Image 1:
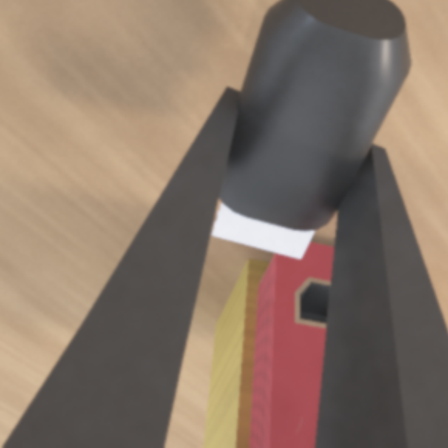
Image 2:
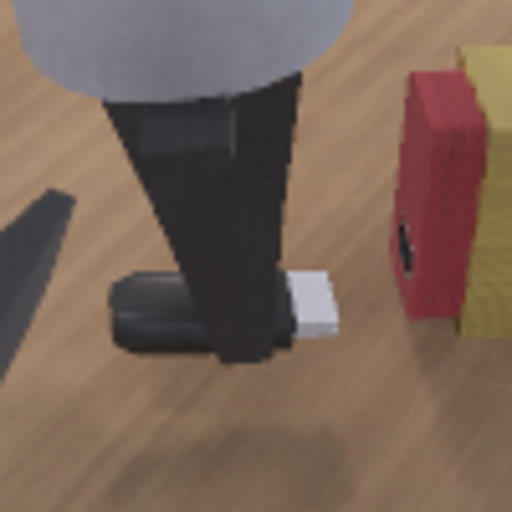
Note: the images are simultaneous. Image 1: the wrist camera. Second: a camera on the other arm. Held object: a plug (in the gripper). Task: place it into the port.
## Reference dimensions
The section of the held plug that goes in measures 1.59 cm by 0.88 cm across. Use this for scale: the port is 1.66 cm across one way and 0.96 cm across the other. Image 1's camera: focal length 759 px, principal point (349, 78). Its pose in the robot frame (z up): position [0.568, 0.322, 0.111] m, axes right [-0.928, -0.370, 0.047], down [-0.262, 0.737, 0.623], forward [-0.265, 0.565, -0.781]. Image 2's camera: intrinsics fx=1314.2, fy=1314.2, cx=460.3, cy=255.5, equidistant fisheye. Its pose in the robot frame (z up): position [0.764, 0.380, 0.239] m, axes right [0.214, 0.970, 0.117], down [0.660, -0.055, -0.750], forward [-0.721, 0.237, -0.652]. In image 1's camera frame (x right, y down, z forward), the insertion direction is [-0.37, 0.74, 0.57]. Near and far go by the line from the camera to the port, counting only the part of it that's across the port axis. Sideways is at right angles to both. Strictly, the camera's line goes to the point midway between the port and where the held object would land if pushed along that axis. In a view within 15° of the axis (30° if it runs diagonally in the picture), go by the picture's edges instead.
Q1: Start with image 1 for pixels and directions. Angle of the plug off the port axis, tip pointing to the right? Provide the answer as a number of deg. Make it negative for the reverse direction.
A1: 1
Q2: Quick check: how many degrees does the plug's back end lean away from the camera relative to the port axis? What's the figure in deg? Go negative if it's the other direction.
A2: -7
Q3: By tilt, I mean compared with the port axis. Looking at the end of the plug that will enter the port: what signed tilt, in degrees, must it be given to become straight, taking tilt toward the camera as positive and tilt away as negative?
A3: 7°
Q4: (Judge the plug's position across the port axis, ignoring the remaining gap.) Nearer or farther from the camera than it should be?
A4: nearer
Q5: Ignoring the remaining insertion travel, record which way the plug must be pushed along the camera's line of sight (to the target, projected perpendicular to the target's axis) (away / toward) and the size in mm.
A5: Away, 13.0 mm
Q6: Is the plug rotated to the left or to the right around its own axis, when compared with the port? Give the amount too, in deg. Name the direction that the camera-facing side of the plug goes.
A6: Left, 6 degrees
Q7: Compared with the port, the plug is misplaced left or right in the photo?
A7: Left
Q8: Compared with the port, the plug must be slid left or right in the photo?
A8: Right
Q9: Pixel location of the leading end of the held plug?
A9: (261, 227)
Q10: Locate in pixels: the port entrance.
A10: (337, 306)
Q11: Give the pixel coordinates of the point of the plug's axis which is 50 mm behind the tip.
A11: (346, 21)
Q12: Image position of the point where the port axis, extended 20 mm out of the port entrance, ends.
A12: (375, 247)
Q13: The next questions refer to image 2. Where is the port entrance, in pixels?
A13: (405, 249)
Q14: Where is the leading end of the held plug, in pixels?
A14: (330, 307)
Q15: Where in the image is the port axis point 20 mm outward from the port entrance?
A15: (328, 254)
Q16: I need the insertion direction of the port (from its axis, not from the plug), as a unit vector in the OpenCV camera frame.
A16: [0.97, -0.05, 0.24]
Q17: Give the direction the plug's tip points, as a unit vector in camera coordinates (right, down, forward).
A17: [0.93, -0.02, 0.36]
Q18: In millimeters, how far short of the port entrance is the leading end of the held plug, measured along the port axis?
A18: 23.1 mm
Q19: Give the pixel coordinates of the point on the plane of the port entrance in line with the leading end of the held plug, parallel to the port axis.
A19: (424, 301)
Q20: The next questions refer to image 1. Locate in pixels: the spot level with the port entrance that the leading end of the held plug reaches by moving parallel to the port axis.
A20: (225, 301)
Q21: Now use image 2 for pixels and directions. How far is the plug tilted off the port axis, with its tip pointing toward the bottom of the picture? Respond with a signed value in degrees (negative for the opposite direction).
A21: 2
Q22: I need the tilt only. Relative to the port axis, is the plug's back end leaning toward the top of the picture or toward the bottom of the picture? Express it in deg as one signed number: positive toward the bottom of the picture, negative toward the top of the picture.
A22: -2
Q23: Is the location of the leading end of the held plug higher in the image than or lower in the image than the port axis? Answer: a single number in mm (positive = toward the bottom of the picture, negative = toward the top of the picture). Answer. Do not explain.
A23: 13.2
